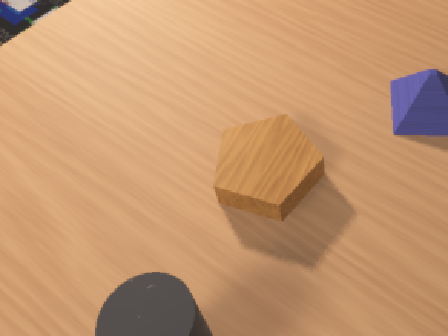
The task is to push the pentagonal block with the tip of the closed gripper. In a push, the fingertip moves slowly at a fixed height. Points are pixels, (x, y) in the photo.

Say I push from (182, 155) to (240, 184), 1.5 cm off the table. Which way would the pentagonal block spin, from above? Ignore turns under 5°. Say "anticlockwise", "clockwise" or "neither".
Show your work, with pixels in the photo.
In the photo, it goes mostly right.
The center of mass is at (266, 165).
The push's line passes below the center of mass.
Pushing right, below the center of mass, turns it counterclockwise.
Answer: anticlockwise
